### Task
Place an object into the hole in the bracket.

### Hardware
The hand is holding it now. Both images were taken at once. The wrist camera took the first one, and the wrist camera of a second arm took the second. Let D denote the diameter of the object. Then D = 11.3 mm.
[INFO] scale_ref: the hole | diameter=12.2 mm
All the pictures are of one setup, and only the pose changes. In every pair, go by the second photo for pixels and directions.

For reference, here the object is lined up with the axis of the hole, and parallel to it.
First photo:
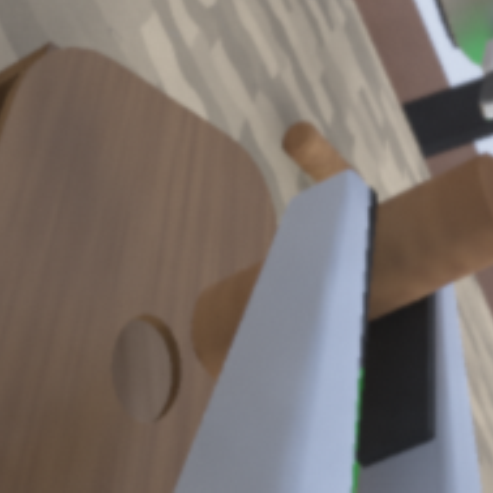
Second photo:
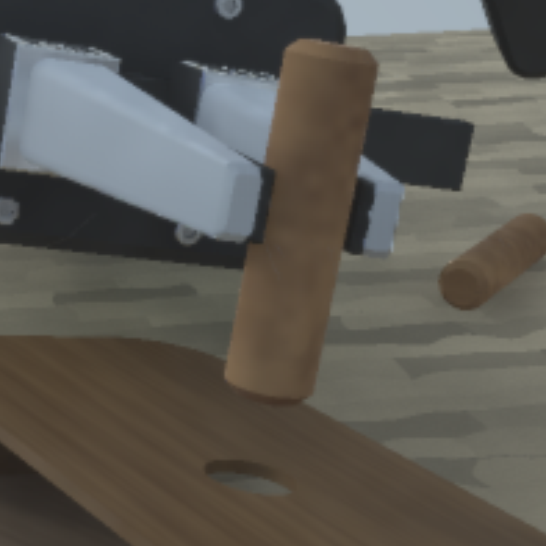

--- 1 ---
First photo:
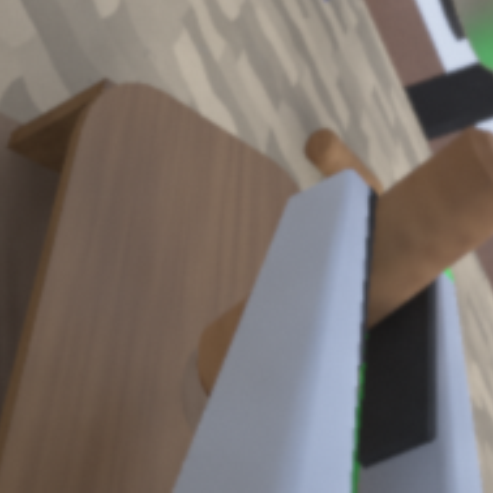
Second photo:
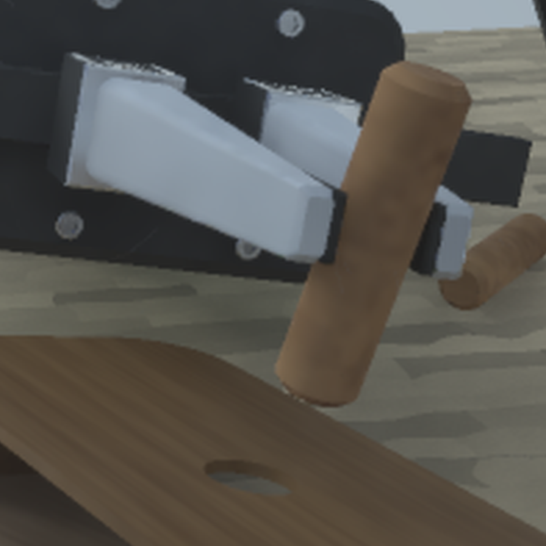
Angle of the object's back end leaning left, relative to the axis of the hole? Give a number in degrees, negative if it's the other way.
-8
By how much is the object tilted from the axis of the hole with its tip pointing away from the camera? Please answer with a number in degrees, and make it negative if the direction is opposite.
+8
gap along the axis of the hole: 10.2 mm

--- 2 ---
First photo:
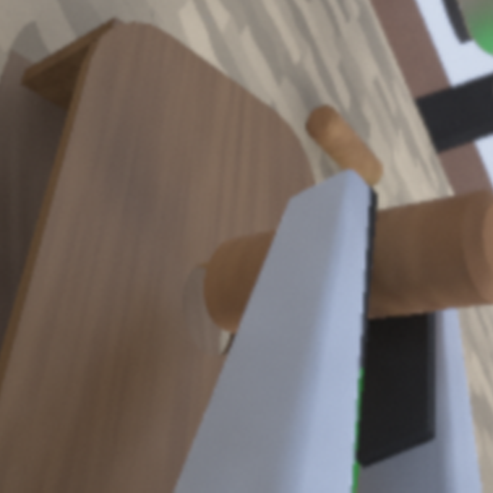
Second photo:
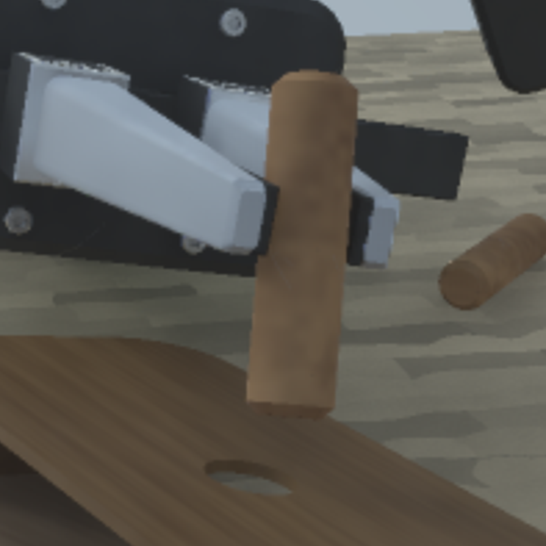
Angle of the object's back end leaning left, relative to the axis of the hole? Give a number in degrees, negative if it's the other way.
+6
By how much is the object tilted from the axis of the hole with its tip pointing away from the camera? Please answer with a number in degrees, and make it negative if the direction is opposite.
-16
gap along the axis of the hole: 7.5 mm

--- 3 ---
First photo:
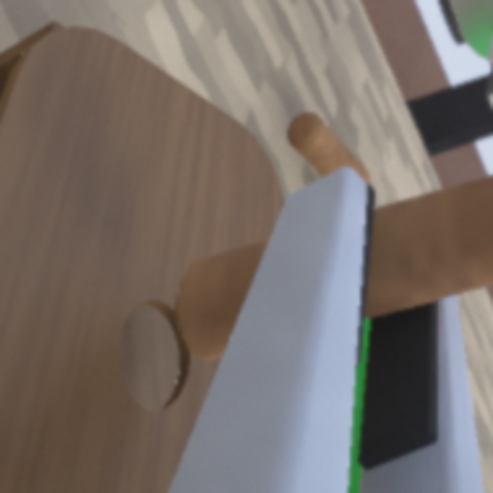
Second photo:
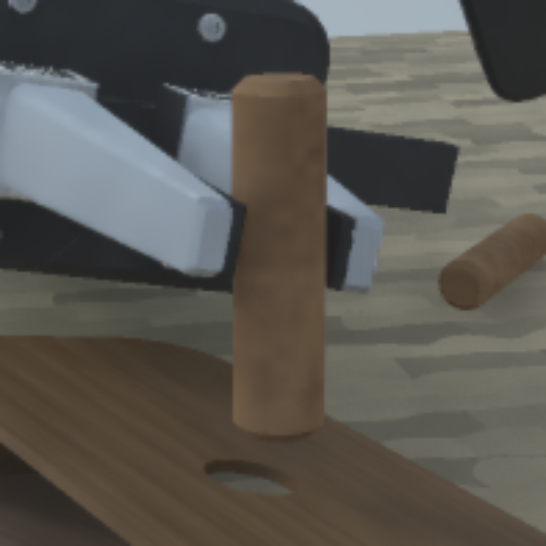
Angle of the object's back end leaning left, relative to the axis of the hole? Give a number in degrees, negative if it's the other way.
+10
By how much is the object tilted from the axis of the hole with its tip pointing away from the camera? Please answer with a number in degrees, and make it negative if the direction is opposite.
+4
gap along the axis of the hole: 6.8 mm

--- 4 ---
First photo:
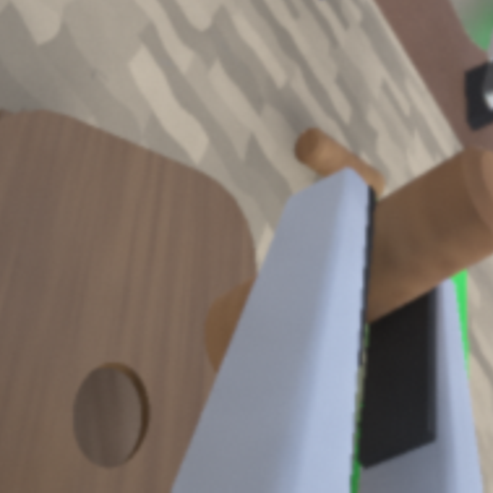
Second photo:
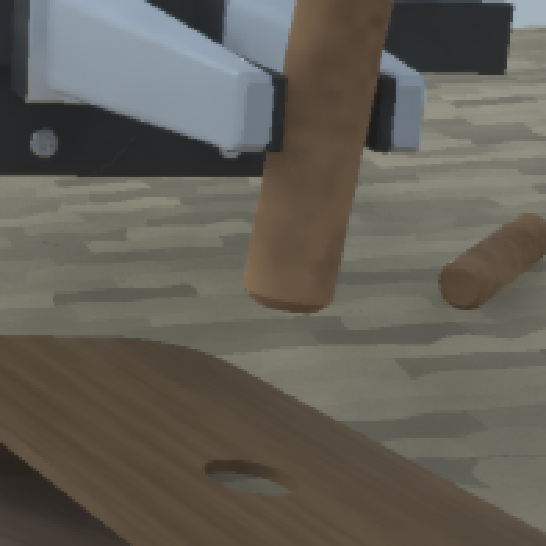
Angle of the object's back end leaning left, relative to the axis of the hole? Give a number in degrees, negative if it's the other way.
0
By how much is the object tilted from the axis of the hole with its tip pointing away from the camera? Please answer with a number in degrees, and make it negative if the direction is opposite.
0
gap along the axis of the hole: 22.7 mm
